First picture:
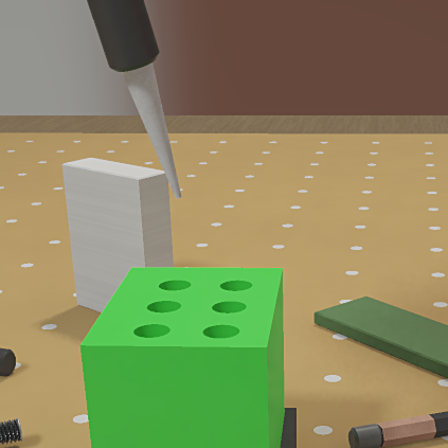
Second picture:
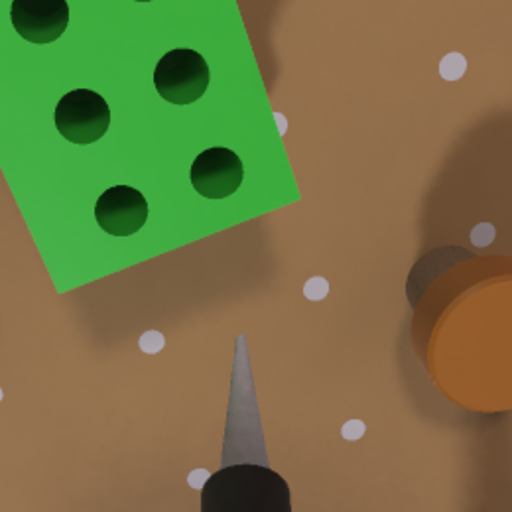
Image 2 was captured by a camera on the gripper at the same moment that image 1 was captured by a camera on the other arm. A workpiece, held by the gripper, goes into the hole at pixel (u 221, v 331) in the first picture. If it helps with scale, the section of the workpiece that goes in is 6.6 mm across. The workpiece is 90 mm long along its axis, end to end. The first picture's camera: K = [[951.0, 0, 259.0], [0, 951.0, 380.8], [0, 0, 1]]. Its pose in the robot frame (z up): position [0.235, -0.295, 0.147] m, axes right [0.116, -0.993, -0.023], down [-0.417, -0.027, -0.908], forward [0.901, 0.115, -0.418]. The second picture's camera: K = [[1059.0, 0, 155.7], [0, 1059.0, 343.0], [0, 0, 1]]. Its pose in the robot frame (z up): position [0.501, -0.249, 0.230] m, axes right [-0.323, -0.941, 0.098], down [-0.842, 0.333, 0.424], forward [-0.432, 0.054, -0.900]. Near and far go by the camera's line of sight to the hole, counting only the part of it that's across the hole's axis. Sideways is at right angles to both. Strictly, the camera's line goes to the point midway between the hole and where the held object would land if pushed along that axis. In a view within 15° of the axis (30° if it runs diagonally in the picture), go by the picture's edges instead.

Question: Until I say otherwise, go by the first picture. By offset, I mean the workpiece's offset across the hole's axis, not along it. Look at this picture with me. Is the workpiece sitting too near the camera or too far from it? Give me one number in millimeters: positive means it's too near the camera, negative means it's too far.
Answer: +10.7 mm

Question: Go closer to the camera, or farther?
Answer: Farther.

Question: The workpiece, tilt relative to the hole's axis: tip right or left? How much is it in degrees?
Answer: 14° right

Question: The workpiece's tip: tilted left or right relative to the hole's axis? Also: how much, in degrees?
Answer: 14° right

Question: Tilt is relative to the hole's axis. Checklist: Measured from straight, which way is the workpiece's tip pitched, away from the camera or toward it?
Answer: The tip is pitched 8° away from the camera.
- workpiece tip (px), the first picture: x=178, y=197
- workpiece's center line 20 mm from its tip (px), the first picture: x=149, y=107
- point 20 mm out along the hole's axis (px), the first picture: x=217, y=251
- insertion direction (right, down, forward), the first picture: [0.02, 0.91, 0.42]
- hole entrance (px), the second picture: x=216, y=173
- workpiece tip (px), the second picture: x=240, y=337
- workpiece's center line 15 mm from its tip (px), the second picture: x=242, y=409
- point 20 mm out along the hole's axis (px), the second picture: x=237, y=211
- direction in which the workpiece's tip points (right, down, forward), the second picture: [0.04, -0.62, 0.78]
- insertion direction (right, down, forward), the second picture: [-0.10, -0.42, 0.90]
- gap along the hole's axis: 3.57 cm
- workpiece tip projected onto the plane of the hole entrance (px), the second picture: x=205, y=249
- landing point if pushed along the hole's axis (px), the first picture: x=187, y=350
